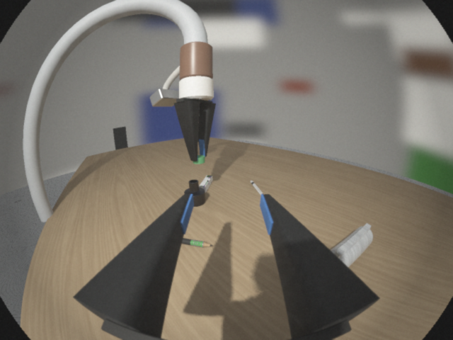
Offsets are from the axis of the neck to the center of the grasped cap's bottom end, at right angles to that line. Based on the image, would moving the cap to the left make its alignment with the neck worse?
No

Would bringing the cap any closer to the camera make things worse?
No

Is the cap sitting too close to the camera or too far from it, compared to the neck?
Too far

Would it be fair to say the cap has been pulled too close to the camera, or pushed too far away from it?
pushed
